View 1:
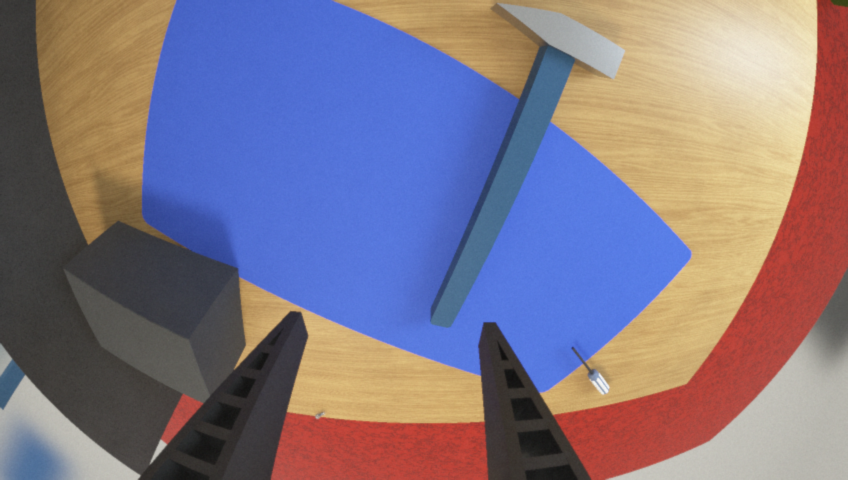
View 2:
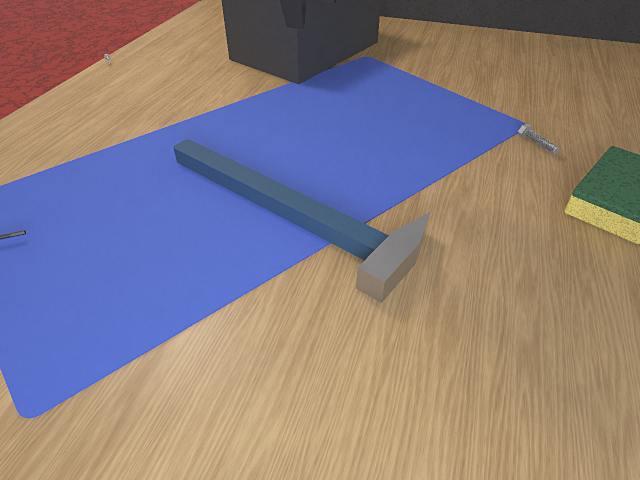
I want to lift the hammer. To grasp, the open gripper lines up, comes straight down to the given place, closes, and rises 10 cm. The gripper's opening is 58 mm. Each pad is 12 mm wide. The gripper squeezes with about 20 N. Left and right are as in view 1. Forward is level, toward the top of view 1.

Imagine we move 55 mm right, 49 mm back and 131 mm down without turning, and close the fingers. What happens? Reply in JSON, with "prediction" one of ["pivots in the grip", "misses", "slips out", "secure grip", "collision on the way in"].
{"prediction": "pivots in the grip"}

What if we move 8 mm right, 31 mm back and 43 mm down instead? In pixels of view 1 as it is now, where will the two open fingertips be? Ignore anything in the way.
(360, 305) and (479, 310)

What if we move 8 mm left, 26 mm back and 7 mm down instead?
(307, 353) and (450, 363)

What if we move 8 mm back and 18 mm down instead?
(323, 305) and (473, 312)

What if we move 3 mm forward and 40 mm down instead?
(332, 249) and (470, 255)
